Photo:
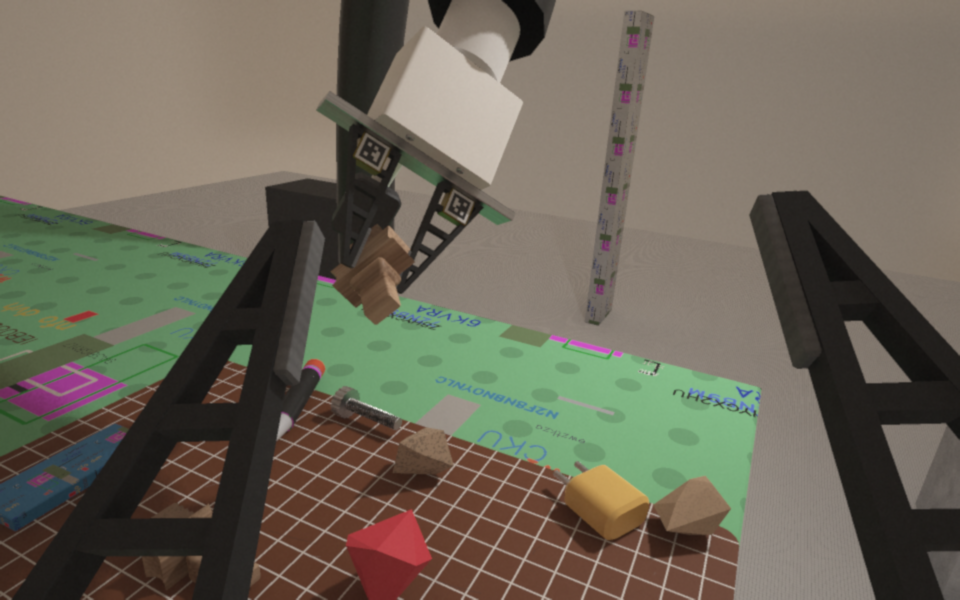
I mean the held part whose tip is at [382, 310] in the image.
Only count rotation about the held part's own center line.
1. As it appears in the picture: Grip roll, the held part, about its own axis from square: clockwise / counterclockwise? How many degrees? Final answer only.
18.2 degrees clockwise

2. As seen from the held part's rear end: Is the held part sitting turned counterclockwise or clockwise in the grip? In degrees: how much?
18.2 degrees counterclockwise
